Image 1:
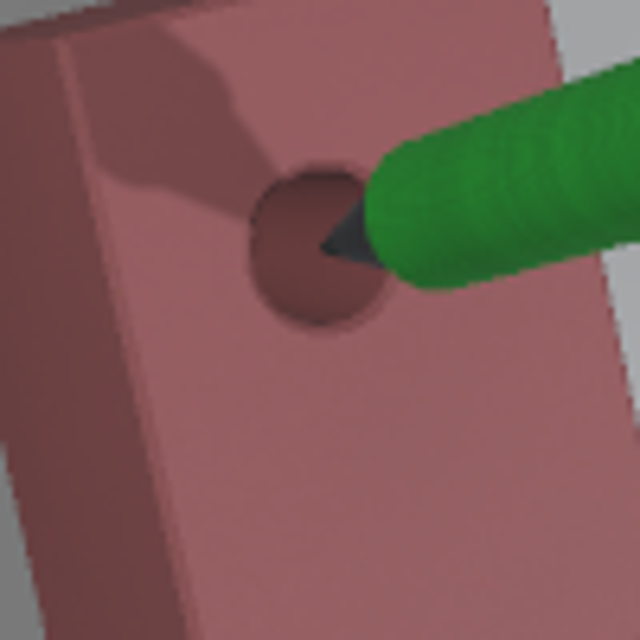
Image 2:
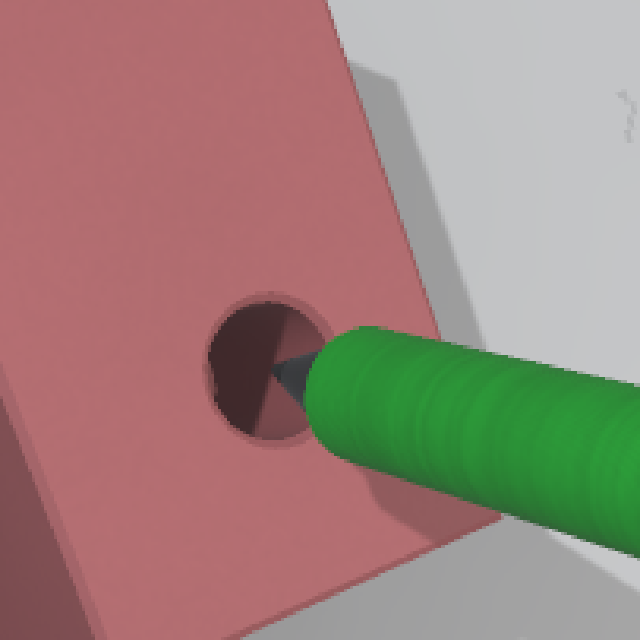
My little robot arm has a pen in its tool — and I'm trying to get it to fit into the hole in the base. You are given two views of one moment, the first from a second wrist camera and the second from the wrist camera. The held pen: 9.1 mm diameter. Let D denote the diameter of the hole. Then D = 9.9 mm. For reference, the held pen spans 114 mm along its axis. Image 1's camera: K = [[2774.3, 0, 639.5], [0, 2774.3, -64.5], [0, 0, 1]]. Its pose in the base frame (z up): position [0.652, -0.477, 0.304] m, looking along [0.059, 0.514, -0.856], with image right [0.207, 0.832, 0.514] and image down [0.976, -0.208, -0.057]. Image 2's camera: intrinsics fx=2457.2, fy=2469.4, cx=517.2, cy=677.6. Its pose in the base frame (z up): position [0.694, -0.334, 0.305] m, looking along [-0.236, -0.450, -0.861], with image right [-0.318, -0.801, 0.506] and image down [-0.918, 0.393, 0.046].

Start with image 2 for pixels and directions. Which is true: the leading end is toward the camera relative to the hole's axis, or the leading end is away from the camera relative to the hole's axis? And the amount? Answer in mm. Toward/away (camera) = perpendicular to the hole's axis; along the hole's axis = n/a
0 mm
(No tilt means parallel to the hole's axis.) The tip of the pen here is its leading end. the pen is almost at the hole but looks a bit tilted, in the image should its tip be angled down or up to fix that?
its tip should be angled down.
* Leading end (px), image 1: (326, 247)
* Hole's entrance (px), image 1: (327, 247)
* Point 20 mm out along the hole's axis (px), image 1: (474, 260)
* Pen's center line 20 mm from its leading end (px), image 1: (480, 199)
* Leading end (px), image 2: (277, 370)
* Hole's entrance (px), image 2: (274, 370)
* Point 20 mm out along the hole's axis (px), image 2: (404, 351)
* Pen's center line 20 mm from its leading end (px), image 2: (405, 406)
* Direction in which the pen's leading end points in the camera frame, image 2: [-0.50, -0.22, 0.84]
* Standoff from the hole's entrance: 0 mm
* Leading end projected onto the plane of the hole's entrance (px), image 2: (276, 370)
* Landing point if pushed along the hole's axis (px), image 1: (325, 247)
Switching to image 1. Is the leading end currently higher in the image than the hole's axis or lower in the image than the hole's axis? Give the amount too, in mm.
0 mm
